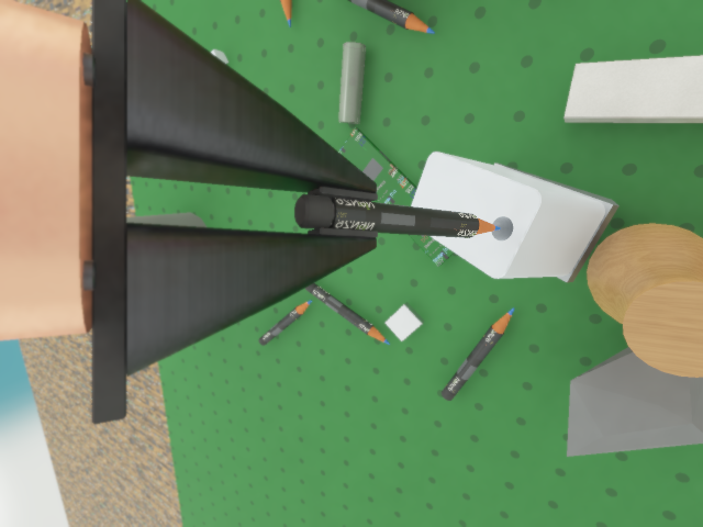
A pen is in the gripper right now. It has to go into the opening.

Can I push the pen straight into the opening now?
Yes. It's lined up and straight, so guide it straight in.
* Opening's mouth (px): [501, 228]
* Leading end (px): [499, 228]
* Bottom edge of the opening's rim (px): [500, 240]
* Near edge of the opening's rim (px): [513, 229]
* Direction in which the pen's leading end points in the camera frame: [0.84, 0.00, 0.54]
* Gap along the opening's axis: 1.8 mm
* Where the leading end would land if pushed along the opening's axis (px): [501, 228]
